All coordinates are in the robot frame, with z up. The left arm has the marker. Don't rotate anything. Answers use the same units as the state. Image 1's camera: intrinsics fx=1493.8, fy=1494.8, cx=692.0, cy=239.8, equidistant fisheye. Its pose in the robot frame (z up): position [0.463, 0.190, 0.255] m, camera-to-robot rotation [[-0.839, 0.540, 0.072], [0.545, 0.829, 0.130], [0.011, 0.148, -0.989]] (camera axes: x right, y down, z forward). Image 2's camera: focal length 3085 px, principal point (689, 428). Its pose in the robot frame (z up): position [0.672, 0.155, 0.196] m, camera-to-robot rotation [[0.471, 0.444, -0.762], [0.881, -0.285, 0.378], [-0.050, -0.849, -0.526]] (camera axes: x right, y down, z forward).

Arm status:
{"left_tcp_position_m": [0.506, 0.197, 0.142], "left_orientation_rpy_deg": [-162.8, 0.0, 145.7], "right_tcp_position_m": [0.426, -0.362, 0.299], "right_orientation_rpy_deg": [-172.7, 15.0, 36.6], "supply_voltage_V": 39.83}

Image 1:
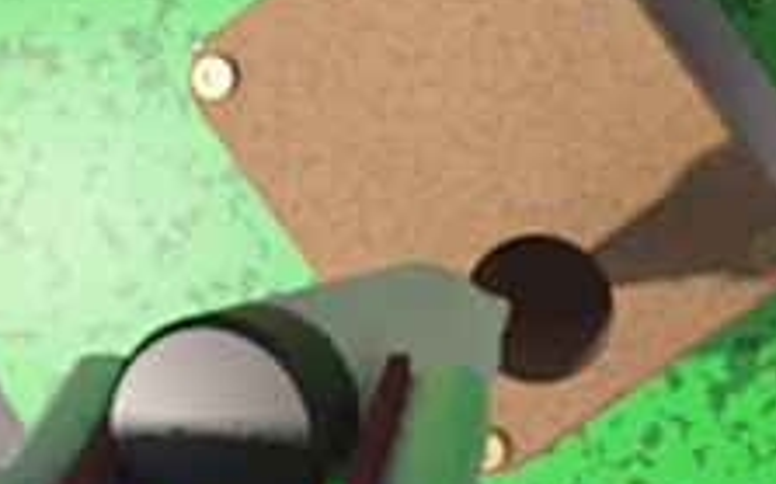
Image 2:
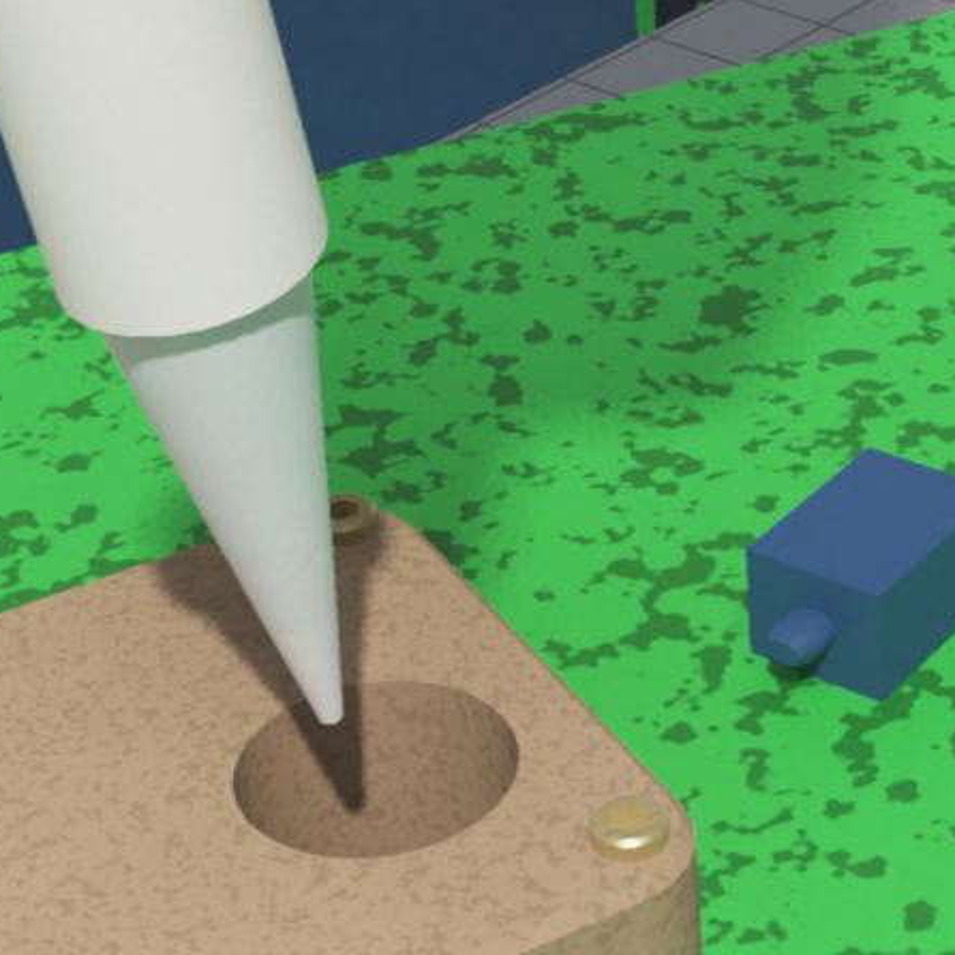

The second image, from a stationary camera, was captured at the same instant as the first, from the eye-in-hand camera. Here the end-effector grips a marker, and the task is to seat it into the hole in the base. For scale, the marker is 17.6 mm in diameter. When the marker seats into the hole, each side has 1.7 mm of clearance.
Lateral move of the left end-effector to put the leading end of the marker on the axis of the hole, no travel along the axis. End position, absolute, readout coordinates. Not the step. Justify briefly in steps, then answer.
Now at [0.506, 0.197, 0.142]
Move by [-0.002, 0.004, 0.000]
x: 0.506 - 0.002 = 0.504
y: 0.197 + 0.004 = 0.201
z: 0.142 + 0.000 = 0.142
So: [0.504, 0.201, 0.142]
